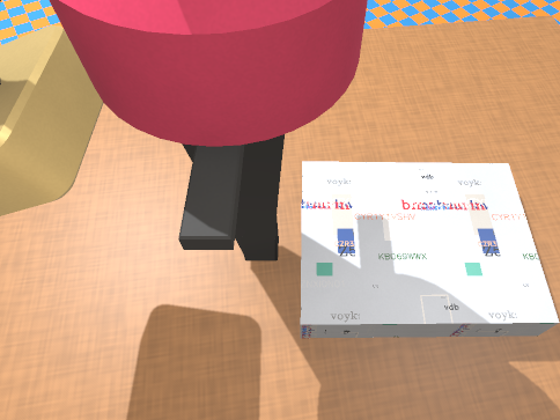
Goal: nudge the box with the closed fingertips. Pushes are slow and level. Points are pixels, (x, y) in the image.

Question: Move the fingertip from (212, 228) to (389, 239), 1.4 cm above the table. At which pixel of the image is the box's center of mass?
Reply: (413, 243)

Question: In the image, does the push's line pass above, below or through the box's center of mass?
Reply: Through it

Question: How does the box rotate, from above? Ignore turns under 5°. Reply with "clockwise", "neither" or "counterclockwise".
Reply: neither
